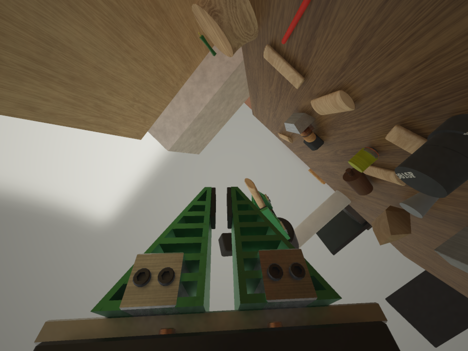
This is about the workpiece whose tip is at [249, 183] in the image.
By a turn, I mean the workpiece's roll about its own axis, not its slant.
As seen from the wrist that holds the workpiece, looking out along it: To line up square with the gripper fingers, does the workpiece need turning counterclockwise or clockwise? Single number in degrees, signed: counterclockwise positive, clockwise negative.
11
